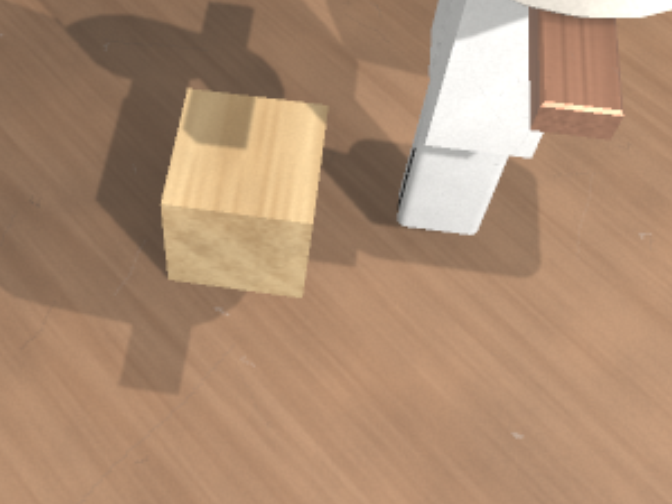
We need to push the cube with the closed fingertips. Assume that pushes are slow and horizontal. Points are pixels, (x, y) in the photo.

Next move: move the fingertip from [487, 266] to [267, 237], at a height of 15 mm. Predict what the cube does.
It slides, and turns clockwise by about 25° (seen from above).
